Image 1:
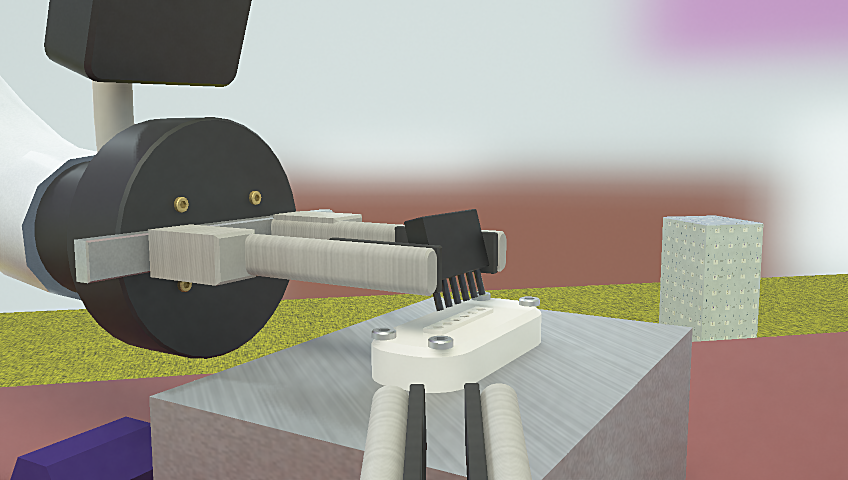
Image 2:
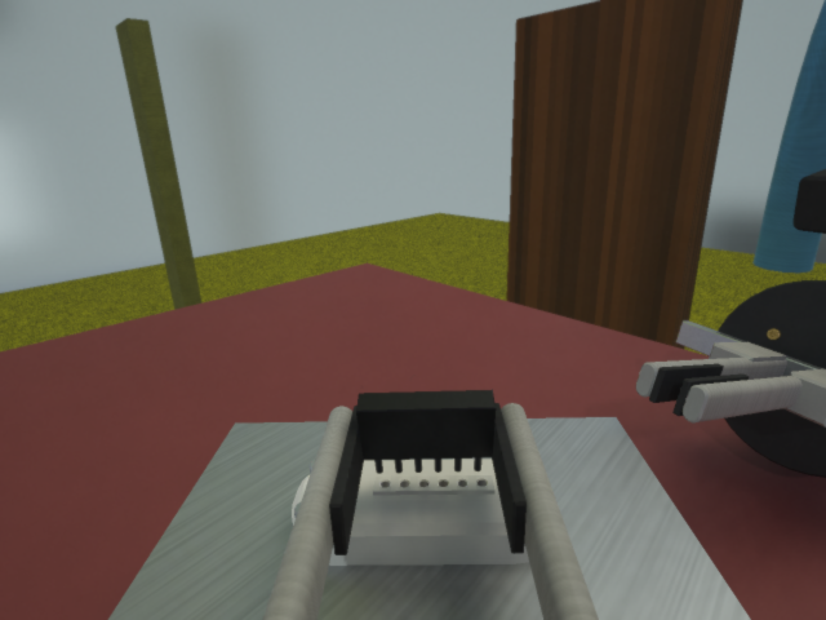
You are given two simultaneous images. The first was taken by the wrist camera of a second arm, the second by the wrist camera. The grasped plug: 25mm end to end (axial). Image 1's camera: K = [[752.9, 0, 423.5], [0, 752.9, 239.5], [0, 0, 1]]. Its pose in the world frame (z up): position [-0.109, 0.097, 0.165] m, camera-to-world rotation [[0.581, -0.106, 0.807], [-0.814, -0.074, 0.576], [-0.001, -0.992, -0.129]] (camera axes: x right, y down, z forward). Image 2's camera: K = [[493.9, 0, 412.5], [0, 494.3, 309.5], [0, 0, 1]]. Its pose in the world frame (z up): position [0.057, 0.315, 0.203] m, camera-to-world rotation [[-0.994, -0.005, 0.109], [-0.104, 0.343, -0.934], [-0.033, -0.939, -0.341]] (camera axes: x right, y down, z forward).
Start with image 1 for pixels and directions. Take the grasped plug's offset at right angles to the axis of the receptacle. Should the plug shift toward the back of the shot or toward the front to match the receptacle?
Toward the front
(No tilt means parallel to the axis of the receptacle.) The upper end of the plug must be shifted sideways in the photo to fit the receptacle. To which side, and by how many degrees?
Right, 13°
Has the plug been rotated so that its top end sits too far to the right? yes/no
no
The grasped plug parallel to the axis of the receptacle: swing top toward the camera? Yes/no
yes
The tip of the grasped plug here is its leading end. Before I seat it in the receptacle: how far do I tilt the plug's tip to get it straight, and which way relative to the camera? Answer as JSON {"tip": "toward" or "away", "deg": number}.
{"tip": "away", "deg": 8}
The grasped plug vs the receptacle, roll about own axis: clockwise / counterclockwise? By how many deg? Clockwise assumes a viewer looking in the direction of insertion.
0°
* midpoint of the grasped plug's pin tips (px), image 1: x=462, y=302
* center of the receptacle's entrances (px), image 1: x=460, y=317
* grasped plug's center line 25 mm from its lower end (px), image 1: x=442, y=216
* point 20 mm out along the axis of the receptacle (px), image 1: x=460, y=247
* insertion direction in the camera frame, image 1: [0.00, 0.99, 0.13]
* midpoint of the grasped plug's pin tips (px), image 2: x=428, y=469
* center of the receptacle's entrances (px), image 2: x=433, y=483
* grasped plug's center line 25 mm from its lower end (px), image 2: x=425, y=401
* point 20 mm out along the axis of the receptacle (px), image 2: x=431, y=417
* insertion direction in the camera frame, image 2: [0.03, 0.94, 0.34]
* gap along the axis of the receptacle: 4.3 mm
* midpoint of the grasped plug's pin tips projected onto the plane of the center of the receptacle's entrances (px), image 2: x=428, y=483
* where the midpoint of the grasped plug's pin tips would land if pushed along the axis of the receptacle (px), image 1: x=462, y=316
